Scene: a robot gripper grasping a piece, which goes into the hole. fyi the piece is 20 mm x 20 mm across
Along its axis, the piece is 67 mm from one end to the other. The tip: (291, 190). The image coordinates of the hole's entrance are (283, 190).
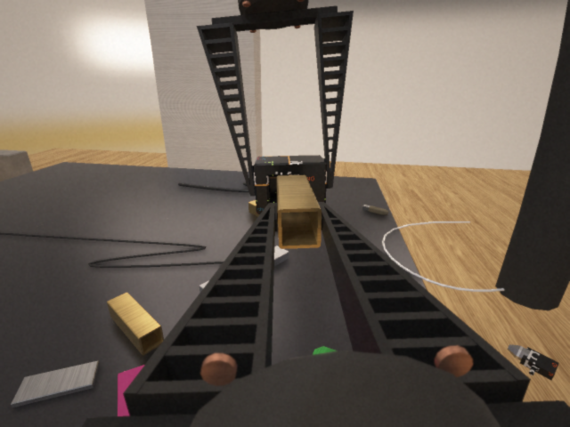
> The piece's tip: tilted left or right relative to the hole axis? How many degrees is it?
1° left

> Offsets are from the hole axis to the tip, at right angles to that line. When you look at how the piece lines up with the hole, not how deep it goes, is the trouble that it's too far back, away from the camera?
No

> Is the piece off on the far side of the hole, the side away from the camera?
No

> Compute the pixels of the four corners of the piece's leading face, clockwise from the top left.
(276, 175), (306, 174), (306, 203), (277, 204)

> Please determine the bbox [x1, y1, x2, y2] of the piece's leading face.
[276, 174, 306, 204]

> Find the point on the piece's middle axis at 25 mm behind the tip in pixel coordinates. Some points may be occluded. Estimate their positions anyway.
(294, 201)

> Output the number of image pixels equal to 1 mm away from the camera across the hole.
1.3

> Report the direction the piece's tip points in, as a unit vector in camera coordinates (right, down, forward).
[-0.05, -0.34, 0.94]

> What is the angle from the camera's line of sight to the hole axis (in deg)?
17

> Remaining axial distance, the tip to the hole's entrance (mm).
18 mm

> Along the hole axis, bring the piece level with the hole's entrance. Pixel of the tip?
(290, 182)

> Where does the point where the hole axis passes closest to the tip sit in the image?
(283, 198)
